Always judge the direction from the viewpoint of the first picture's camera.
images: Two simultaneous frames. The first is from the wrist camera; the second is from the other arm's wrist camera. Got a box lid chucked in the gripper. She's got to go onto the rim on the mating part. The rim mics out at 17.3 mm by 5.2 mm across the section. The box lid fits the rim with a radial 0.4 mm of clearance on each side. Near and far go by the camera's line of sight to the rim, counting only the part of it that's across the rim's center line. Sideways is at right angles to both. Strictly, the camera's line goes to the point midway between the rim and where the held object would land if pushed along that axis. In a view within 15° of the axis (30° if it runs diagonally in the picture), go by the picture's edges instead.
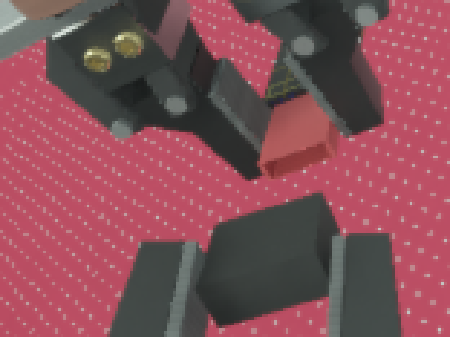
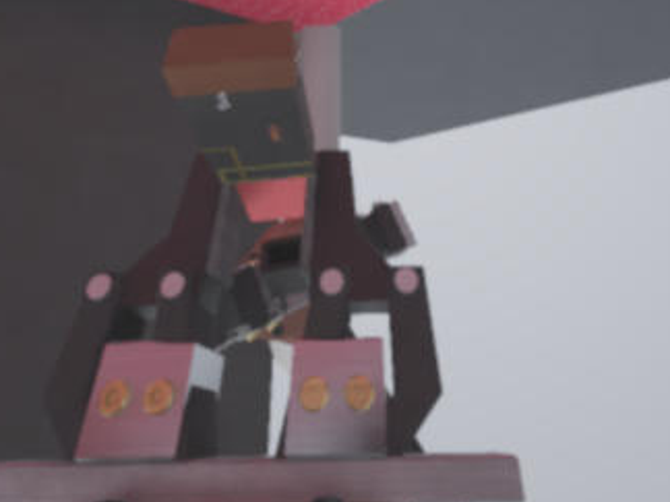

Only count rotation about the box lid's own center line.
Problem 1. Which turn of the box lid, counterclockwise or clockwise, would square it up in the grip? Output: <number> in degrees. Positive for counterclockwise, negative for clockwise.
-17
